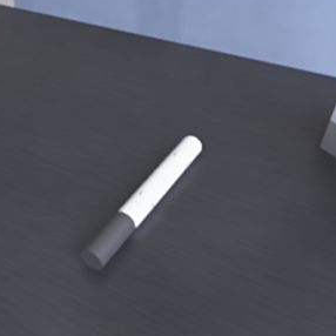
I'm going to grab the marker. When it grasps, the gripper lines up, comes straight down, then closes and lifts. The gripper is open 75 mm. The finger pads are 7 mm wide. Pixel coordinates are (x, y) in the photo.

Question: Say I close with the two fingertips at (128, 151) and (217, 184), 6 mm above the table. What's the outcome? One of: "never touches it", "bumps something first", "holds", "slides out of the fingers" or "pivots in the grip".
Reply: holds
